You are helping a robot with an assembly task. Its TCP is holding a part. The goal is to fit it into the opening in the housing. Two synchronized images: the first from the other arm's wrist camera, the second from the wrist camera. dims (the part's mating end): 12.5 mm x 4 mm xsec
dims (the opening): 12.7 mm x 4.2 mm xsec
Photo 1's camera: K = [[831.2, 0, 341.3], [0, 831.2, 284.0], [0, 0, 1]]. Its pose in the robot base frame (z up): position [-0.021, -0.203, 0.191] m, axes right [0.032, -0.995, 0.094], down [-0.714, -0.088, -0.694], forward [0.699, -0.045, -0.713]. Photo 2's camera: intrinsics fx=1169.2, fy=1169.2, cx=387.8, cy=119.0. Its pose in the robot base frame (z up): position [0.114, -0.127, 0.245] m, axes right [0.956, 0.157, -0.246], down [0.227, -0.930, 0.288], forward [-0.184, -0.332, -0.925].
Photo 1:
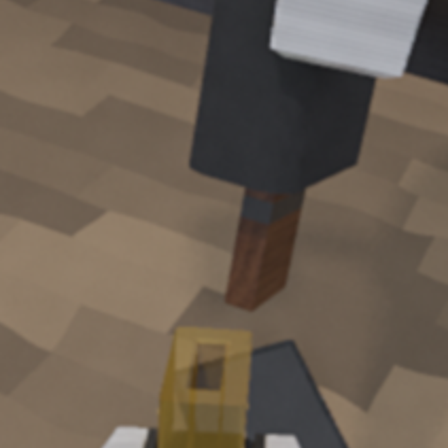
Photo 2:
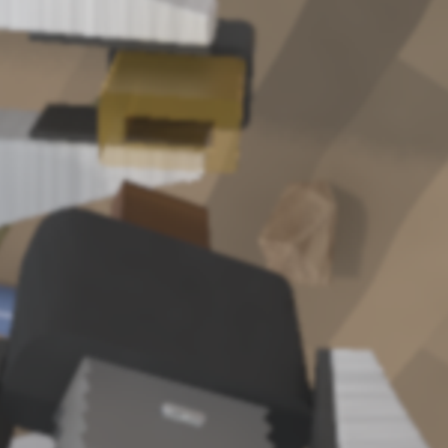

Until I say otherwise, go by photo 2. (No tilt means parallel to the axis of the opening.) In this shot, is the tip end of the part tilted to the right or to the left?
It's tilted to the left.
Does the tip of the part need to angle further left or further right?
Further right
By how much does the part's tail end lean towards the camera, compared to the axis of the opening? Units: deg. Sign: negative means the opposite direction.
-5
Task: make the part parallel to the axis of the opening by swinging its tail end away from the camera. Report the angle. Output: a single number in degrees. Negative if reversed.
-5
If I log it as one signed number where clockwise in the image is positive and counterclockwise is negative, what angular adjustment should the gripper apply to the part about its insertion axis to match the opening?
-22°
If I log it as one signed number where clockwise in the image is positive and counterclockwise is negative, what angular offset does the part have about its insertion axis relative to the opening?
22°
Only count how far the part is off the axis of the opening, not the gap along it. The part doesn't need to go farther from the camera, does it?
No, it doesn't.
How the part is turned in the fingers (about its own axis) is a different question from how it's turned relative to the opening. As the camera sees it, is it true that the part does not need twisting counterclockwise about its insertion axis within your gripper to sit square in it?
No
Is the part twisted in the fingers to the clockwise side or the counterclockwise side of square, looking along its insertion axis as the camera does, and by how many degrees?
the clockwise side, 22 degrees
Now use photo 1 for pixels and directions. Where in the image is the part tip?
(256, 295)
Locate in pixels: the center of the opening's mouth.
(209, 363)
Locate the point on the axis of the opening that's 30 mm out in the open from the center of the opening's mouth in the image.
(218, 161)
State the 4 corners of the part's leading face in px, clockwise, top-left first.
(225, 303), (259, 280), (284, 288), (251, 312)
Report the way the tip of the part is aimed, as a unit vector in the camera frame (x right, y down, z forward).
[-0.21, 0.92, 0.33]
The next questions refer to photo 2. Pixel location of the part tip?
(160, 203)
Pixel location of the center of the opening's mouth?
(169, 133)
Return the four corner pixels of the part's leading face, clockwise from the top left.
(124, 178), (205, 206), (194, 228), (113, 200)
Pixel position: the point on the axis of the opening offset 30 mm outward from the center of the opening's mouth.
(148, 224)
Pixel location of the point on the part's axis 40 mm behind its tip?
(163, 398)
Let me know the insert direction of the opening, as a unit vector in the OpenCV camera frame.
[-0.09, -0.36, 0.93]
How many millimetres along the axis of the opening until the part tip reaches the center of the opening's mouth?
11.4 mm
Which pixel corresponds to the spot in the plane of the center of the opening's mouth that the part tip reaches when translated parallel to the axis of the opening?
(167, 170)
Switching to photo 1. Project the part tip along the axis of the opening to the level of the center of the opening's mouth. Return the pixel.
(250, 366)
